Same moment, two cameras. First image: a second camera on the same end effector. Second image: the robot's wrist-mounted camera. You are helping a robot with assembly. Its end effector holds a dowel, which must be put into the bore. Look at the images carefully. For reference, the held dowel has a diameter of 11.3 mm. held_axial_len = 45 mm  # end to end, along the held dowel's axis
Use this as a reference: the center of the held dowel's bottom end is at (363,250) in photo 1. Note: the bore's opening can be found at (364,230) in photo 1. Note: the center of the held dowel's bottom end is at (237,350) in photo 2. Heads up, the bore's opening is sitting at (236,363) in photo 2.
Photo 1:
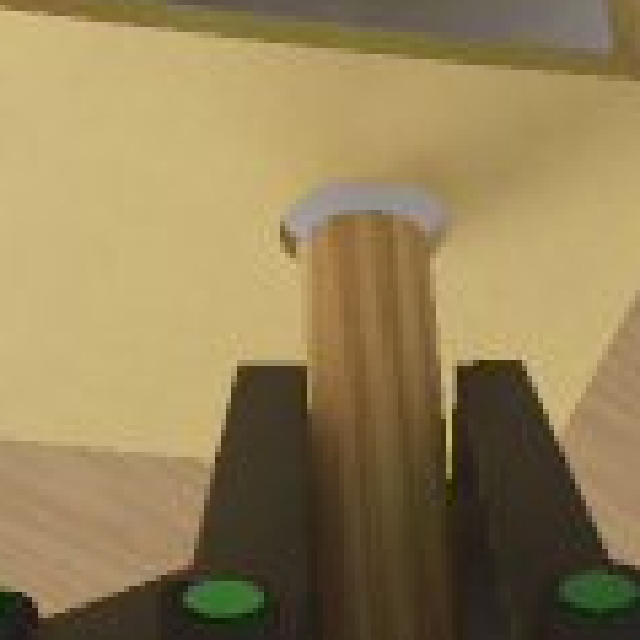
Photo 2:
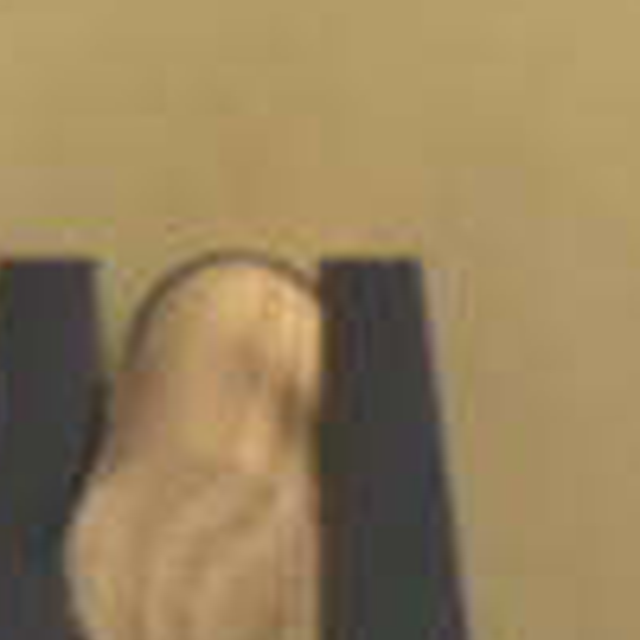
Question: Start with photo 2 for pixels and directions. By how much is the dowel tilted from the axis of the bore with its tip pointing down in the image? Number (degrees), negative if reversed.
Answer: 0

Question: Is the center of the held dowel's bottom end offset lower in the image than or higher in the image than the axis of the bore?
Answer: higher

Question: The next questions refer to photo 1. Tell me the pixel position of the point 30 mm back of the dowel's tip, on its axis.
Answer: (382,555)

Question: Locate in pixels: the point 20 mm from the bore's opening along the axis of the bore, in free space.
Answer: (377,426)

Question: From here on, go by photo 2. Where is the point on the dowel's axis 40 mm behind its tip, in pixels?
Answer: (194,536)

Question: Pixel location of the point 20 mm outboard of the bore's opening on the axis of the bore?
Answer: (217,446)

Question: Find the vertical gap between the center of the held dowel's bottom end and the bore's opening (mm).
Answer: 1.3 mm

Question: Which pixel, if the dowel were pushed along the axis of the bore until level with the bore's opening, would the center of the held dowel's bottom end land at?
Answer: (238,345)

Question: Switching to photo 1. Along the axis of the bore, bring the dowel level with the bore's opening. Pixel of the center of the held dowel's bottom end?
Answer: (362,238)

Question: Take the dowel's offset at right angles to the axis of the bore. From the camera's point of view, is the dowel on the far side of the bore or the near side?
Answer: The far side
